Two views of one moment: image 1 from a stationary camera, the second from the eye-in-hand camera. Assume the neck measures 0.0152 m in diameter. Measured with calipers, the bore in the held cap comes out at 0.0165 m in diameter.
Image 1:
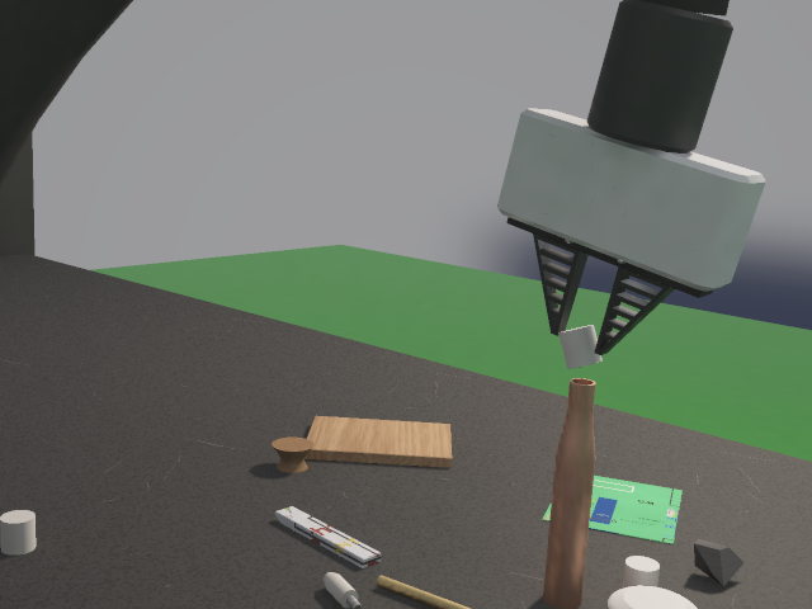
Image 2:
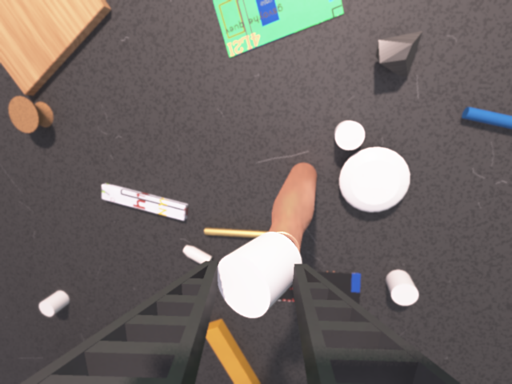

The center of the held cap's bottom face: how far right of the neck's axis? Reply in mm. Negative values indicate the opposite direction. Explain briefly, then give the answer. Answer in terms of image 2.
Leading end at (276, 258), neck at (281, 249)
Gap along the axis ≈ 9.9 mm
Pushed straight on, it lands at (280, 246)
Its miss has a component of 1.4 px left
Scale that way ≈ 2.43 px/mm
Offset = 1.4 / 2.43 = 0.6 mm
=> -0.6
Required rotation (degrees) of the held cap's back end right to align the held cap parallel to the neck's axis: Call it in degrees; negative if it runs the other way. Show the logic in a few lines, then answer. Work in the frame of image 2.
Leading end at (276, 258)
20 mm back along its center line: (245, 283)
If it were straight, that would be at (266, 290)
The difference has a component of 23.0 px left
At about 3.17 px/mm, that's 23.0 / 3.17 = 7.3 mm
Its back end leans asin(7.3 / 20) = 21° that way, so its leading end points right
=> 21
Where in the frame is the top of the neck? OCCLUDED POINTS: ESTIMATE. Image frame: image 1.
(582, 381)
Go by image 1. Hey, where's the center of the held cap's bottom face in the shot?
(584, 365)
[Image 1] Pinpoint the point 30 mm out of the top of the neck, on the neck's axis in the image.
(587, 332)
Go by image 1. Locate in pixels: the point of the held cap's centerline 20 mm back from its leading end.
(576, 331)
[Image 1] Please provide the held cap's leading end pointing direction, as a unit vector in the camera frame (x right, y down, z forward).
[0.23, 0.97, -0.04]
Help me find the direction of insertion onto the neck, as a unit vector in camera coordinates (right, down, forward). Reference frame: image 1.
[-0.05, 0.98, 0.20]
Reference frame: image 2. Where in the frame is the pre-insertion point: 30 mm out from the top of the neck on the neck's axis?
(267, 294)
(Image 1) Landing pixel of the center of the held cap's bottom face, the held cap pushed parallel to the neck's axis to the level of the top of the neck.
(583, 381)
